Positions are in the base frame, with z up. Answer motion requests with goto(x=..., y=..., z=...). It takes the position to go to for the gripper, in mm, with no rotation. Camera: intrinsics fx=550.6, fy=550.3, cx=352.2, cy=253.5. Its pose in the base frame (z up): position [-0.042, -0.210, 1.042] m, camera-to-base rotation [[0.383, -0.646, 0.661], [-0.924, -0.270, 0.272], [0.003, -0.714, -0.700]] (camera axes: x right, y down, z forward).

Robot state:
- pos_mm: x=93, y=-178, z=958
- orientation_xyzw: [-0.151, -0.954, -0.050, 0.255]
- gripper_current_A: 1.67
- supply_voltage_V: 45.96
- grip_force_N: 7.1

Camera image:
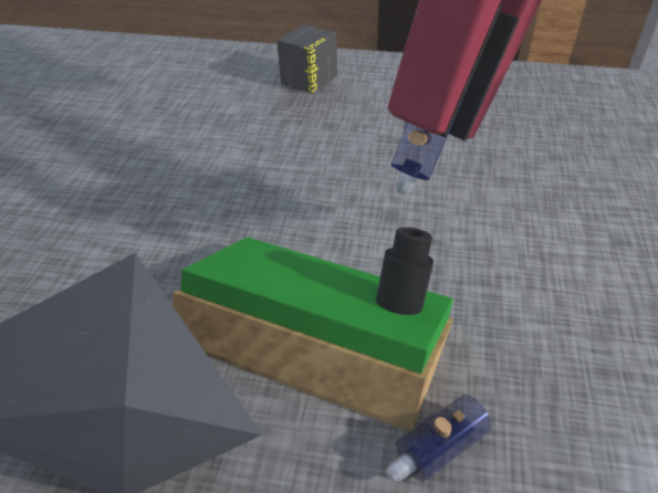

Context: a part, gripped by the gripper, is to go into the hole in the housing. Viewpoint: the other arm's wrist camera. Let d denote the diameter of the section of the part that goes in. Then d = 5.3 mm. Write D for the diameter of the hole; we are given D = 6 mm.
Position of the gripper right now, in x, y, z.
x=93, y=-178, z=958

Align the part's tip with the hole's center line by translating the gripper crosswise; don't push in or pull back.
goto(x=93, y=-184, z=958)

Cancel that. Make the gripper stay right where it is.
goto(x=93, y=-178, z=958)
